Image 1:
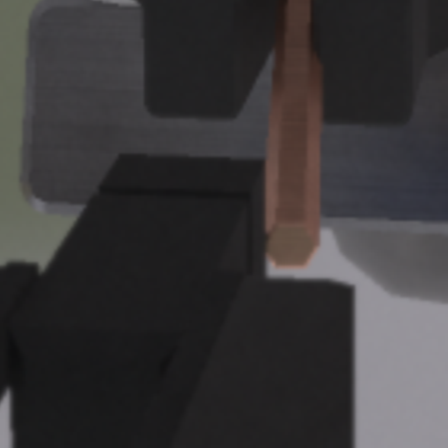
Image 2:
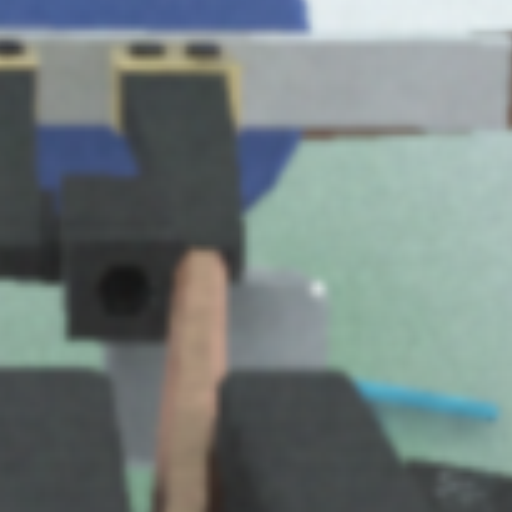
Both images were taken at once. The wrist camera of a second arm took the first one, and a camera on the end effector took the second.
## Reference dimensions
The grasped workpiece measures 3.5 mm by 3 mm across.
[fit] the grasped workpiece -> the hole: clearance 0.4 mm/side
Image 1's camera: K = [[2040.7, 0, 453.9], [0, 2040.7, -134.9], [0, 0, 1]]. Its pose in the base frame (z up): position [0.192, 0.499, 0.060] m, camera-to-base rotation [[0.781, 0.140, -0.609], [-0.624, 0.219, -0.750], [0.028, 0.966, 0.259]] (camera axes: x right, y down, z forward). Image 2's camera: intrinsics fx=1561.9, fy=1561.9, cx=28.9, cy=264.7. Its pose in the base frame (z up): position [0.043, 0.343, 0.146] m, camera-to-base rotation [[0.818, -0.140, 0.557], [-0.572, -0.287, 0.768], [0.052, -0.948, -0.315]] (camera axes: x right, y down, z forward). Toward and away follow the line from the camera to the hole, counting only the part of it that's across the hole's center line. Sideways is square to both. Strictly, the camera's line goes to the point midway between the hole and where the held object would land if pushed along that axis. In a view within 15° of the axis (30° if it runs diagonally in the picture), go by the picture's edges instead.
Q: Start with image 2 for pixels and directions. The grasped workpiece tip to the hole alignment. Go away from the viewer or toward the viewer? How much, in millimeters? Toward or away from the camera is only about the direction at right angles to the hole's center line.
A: 0.6 mm away

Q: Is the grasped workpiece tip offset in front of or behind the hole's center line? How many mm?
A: 0.6 mm in front

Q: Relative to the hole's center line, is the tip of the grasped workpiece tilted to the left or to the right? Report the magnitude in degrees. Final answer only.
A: 7.9 degrees right

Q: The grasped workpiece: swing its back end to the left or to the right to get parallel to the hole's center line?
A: right

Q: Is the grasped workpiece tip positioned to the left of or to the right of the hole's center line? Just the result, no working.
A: right

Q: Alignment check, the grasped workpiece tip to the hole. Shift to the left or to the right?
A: left
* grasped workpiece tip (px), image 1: [290, 247]
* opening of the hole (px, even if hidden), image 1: [193, 220]
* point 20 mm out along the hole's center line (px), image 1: [250, 107]
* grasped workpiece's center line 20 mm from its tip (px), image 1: [295, 118]
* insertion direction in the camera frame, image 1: [-0.07, 0.21, -0.98]
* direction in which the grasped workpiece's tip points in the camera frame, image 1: [0.06, 0.26, -0.96]
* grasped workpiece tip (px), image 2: [201, 269]
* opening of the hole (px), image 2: [125, 292]
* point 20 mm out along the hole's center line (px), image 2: [146, 385]
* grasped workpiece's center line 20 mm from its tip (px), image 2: [194, 375]
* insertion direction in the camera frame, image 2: [0.00, -0.26, 0.96]
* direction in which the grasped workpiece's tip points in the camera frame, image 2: [0.12, -0.31, 0.94]
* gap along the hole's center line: 2.5 mm
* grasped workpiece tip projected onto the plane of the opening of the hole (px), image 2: [198, 260]
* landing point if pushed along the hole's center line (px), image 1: [284, 264]
